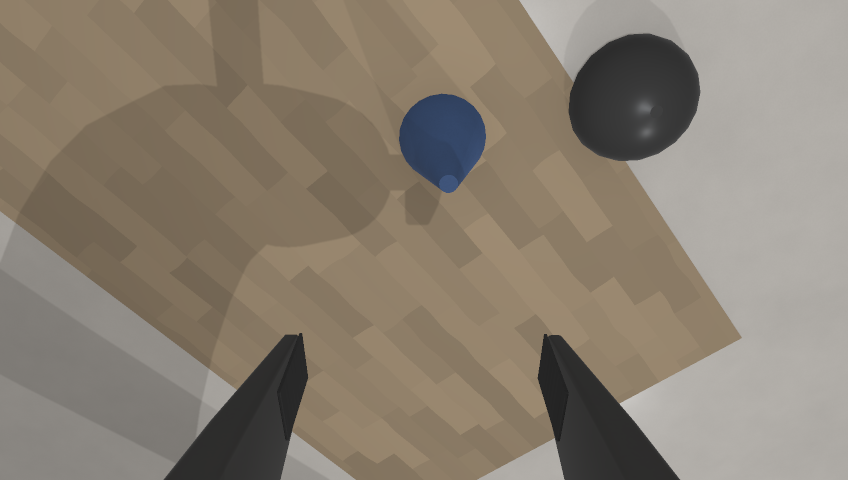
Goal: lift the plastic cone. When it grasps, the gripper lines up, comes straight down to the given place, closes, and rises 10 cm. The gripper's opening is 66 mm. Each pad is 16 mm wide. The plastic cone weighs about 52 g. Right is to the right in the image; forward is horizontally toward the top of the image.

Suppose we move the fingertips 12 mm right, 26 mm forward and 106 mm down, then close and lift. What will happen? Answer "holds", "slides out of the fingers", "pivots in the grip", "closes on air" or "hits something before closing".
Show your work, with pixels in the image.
Open fingertips: (378, 157) and (522, 158)
Their height above the table: 56 mm
Way in: clear.
The fingers overlap it by 20 mm from their tips.
Width at the pads: 18 mm
Once gripped, the pads press on it about 15° from head-on.
Weight: about 52 g
Center of mass: (443, 149), 3 mm horizontally from the middle of where it's gripped
The pads can hold that.
Answer: holds

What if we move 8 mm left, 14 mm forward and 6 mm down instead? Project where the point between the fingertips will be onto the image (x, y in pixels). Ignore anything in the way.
(396, 300)

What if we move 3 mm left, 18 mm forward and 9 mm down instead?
(411, 283)

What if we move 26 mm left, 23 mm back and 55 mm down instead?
(360, 310)

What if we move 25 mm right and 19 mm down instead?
(502, 316)

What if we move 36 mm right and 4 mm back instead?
(549, 365)

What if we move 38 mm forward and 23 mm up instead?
(422, 284)

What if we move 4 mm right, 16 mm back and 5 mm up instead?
(435, 412)

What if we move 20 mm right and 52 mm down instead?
(476, 265)
